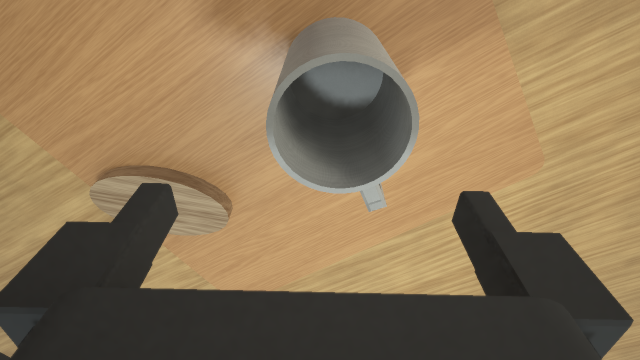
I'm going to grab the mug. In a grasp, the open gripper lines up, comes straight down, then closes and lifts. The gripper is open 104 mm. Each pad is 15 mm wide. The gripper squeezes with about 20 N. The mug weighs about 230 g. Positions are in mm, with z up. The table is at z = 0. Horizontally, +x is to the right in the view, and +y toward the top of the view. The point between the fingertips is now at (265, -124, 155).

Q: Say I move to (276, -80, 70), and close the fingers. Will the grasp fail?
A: Yes

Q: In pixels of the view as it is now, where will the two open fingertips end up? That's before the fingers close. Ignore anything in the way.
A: (236, 29) and (441, 35)

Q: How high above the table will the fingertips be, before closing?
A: 70 mm
